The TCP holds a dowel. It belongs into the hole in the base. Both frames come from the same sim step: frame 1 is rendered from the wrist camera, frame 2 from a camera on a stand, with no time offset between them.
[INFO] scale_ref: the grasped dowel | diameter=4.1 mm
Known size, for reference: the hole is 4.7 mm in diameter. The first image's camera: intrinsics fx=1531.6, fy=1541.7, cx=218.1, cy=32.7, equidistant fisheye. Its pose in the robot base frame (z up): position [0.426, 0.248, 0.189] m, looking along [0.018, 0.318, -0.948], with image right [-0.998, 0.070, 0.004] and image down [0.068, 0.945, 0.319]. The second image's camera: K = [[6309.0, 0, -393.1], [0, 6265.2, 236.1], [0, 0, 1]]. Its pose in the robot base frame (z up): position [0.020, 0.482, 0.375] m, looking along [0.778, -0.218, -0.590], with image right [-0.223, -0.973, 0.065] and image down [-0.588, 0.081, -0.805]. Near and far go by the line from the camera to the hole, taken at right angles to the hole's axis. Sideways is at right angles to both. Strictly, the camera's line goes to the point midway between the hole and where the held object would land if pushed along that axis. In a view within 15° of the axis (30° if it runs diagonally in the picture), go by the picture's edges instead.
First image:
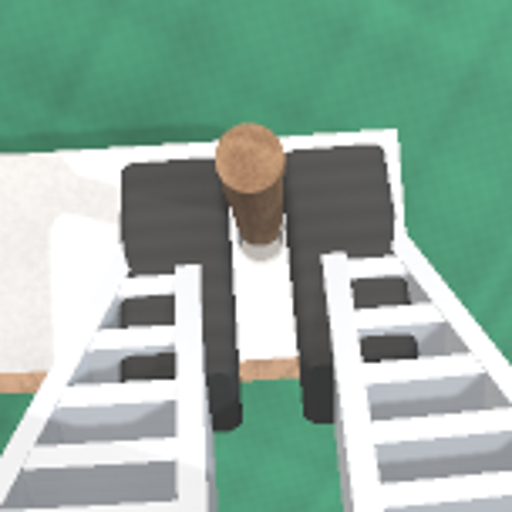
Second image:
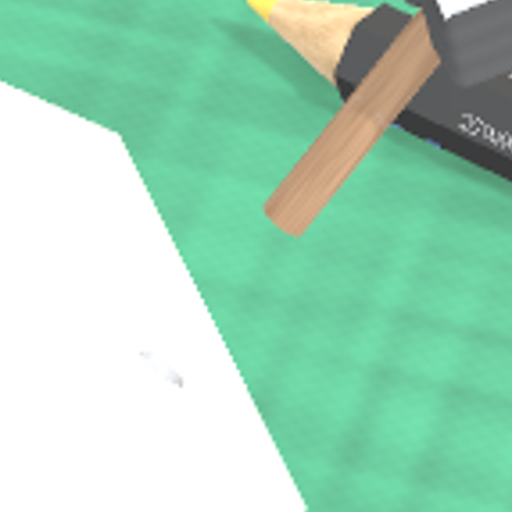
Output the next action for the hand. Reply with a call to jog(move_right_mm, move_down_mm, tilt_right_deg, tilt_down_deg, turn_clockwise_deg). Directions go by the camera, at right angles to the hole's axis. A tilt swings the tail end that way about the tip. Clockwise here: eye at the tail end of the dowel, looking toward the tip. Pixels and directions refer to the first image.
jog(0.0, 0.0, 0, 0, 0)
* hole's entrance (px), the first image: (260, 237)
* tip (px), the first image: (259, 223)
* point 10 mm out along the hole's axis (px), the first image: (259, 230)
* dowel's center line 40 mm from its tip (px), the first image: (252, 174)
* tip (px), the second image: (282, 220)
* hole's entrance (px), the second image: (164, 365)
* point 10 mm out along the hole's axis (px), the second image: (232, 281)
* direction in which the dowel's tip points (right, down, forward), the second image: [-0.55, 0.74, 0.39]
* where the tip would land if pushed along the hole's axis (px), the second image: (164, 365)
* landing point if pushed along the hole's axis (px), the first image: (260, 237)
